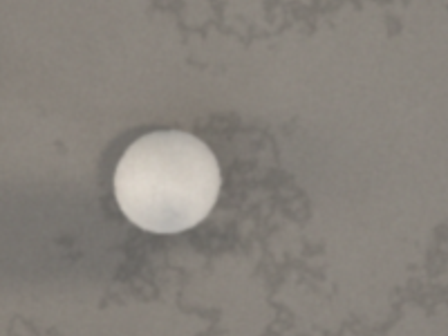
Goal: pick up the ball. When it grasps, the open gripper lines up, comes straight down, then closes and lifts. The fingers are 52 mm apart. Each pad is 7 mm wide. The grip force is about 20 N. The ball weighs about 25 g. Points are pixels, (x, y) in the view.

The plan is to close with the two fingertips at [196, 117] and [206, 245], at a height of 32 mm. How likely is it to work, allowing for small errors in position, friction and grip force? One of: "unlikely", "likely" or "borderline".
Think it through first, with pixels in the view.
Way in: clear.
The fingers overlap it by 7 mm from their tips.
They meet a corner or a slope.
That's too steep for friction to hold.
Answer: unlikely
